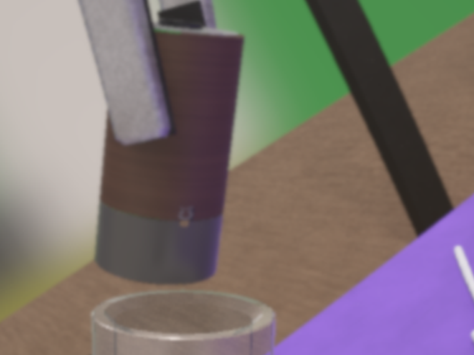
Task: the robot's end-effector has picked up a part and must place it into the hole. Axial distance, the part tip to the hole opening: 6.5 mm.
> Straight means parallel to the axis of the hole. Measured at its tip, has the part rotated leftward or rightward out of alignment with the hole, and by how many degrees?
Leftward, 6°
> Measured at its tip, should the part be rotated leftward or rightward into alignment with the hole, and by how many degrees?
Rightward, 6°
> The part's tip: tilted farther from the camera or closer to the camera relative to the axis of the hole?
farther
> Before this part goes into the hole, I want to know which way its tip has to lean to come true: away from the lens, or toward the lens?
Toward the lens
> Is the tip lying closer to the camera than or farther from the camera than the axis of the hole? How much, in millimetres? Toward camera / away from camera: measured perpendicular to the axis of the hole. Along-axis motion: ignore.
farther, 14.0 mm
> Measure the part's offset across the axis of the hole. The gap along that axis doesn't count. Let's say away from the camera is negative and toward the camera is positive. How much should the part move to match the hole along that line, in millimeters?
+14.0 mm
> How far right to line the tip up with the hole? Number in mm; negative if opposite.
5.8
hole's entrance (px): (183, 311)
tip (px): (155, 264)
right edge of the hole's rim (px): (253, 311)
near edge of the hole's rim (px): (184, 331)
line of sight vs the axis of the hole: 75 degrees
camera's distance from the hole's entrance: 17.3 cm
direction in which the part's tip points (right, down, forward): [-0.11, 0.95, 0.30]
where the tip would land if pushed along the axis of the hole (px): (155, 294)
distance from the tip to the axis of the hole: 15.1 mm
